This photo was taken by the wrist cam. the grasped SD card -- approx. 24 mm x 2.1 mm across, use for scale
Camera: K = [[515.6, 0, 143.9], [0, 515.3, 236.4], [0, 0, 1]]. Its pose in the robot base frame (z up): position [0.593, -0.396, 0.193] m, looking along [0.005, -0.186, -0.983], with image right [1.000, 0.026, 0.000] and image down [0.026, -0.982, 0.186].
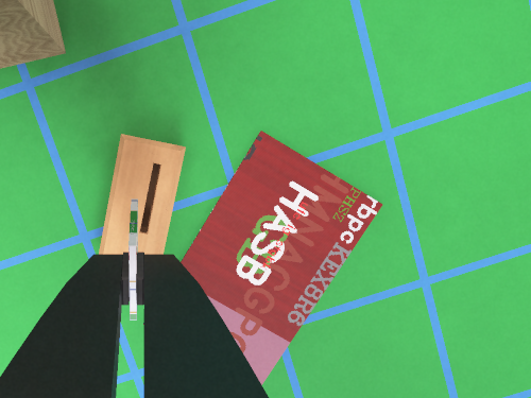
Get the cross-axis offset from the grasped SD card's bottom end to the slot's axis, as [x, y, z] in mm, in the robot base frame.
[4.9, 9.9, 0.0]
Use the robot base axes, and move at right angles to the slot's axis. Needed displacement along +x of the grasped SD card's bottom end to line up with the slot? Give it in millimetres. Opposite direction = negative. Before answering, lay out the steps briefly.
Move right ≈ 5.2 mm, along [1.00, 0.03, 0.00]
Move toward the bottom of the picture ≈ -9.8 mm, along [0.03, -1.00, 0.00]
x: 5.2 × 1.0 + -9.8 × 0.03 = 4.9 mm
=> 4.9
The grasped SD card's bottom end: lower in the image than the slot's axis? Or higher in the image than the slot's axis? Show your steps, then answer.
Leading end at (134, 232), slot at (150, 198)
Gap along the axis ≈ 12.0 mm
Pushed straight in, it lands at (135, 226)
Its miss has a component of 27.7 px toward the bottom of the picture
Scale that way ≈ 2.84 px/mm
Offset = 27.7 / 2.84 = 9.8 mm
=> lower
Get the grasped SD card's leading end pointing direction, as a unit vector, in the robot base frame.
[-0.01, 0.28, -0.96]
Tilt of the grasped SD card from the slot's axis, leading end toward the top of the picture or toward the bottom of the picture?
up
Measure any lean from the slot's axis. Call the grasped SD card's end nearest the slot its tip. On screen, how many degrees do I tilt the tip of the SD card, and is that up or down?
16°, down
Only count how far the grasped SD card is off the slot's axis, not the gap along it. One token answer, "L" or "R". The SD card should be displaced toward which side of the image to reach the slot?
R
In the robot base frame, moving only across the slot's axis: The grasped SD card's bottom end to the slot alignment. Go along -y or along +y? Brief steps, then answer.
Move right ≈ 5.2 mm, along [1.00, 0.03, 0.00]
Move toward the bottom of the picture ≈ -9.8 mm, along [0.03, -1.00, 0.00]
y: 5.2 × 0.03 + -9.8 × -1.0 = 10.0 mm
=> +y
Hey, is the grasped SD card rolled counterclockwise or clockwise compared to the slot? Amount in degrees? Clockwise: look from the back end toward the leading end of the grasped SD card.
counterclockwise, 11°
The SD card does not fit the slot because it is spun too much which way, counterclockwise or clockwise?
counterclockwise
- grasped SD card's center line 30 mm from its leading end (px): (133, 281)
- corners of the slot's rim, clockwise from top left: (153, 163), (160, 164), (147, 233), (139, 231)
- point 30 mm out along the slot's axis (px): (151, 210)
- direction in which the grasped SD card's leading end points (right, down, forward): [0.00, -0.46, 0.89]
